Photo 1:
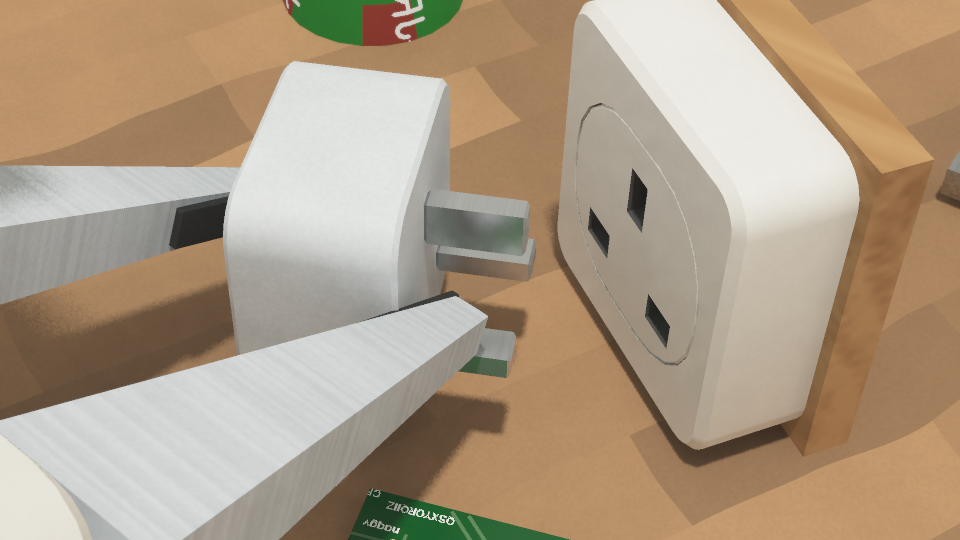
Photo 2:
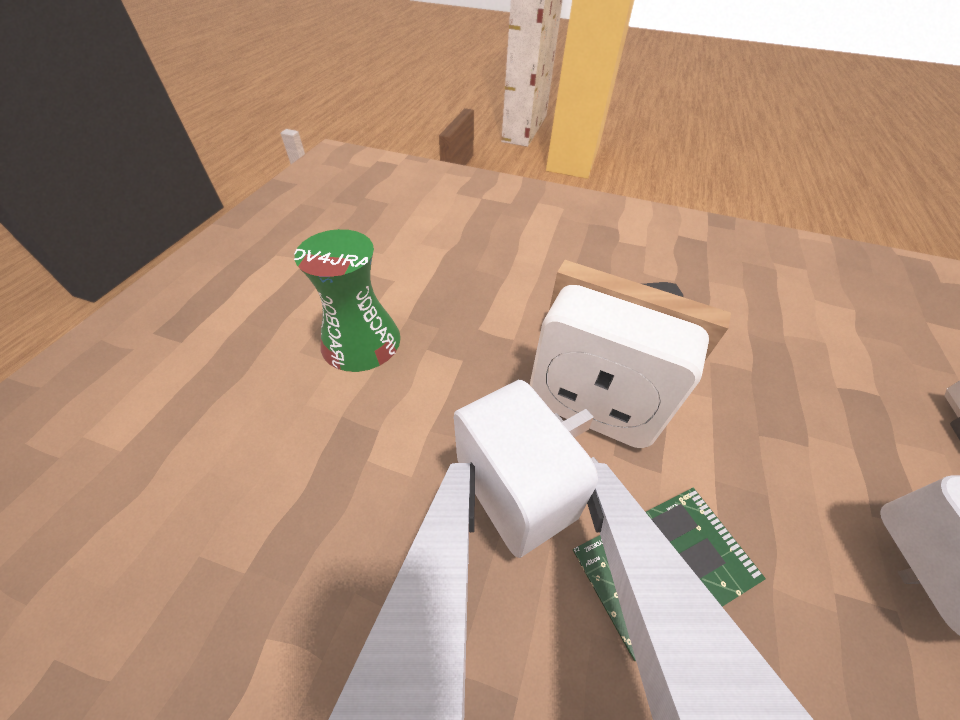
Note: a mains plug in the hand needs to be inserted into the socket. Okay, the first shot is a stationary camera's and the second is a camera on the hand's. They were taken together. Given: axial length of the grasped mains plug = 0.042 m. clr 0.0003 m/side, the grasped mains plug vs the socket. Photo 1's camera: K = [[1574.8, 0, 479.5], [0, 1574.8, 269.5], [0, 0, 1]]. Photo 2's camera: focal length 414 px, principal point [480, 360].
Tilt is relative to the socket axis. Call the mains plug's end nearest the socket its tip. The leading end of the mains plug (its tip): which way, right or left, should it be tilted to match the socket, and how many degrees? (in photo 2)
Left, 32.2°
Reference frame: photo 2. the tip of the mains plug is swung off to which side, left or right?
right
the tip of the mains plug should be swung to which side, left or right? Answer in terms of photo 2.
left
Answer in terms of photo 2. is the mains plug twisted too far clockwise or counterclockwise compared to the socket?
counterclockwise
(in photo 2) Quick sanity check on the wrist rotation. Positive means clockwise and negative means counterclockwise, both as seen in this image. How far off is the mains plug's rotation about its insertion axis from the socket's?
-1.7°
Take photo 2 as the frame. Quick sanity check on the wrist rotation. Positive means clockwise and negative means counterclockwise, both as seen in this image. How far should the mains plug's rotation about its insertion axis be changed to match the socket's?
1.7°
